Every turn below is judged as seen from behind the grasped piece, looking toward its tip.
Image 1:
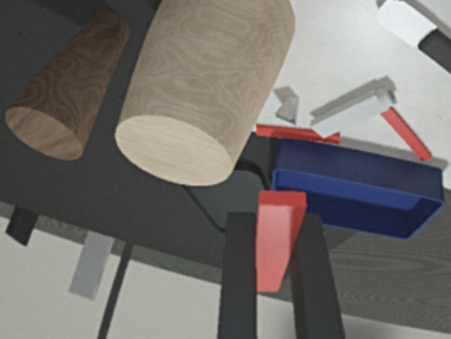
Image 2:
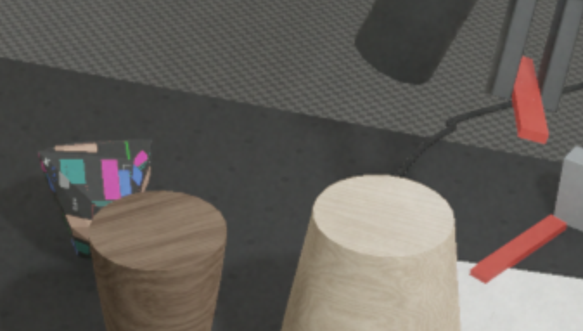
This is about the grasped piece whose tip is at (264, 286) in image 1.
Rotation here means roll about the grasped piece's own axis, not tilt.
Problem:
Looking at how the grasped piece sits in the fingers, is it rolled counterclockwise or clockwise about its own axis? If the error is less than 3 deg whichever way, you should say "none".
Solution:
none

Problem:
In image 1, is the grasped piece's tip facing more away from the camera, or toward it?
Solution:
Away
